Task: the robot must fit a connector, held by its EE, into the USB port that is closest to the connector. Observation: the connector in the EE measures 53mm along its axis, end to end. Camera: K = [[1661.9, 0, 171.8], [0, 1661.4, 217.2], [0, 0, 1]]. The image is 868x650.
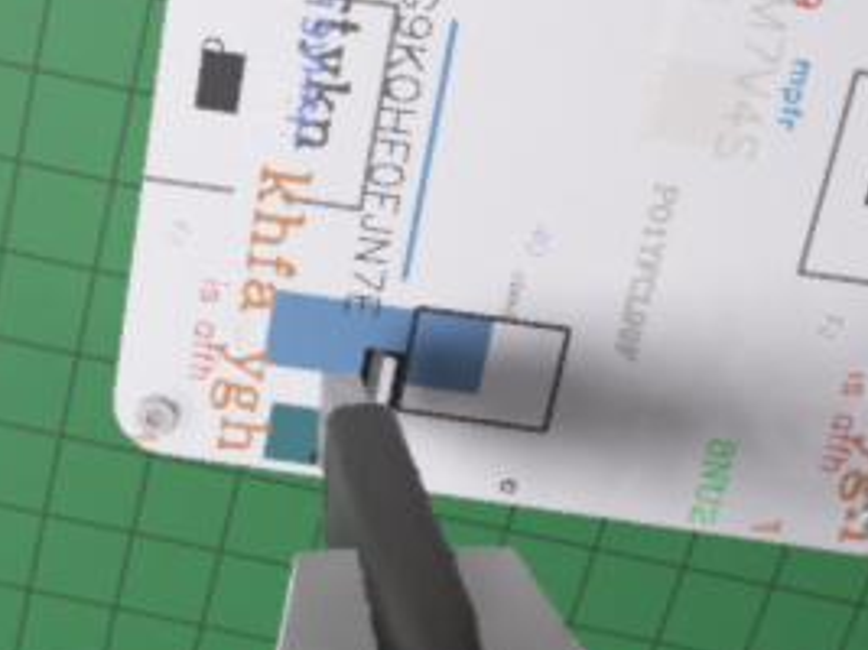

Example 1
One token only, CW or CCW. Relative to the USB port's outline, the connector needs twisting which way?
CW
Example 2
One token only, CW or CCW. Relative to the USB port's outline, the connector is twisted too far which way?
CCW
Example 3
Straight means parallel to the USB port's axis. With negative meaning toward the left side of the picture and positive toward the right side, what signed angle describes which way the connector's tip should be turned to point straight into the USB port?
+7°
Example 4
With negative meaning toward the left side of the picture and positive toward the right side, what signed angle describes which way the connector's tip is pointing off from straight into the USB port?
-7°
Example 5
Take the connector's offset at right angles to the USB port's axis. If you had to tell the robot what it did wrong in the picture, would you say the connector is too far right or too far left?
I'd say it's too far left.
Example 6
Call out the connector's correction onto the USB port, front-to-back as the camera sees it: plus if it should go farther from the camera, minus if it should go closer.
+3.9 mm
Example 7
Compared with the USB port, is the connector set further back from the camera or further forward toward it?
Further forward
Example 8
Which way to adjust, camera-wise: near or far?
Far.
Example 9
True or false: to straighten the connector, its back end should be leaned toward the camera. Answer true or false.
true
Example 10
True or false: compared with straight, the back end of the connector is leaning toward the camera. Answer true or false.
false
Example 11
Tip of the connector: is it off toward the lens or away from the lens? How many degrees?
Toward the lens, 6°
